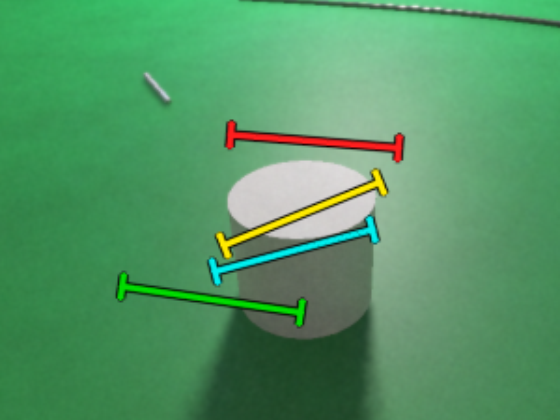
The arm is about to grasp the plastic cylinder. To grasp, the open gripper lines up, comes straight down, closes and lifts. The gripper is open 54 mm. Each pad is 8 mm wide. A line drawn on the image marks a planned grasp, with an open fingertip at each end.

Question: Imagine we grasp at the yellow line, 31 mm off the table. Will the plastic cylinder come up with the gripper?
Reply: Yes
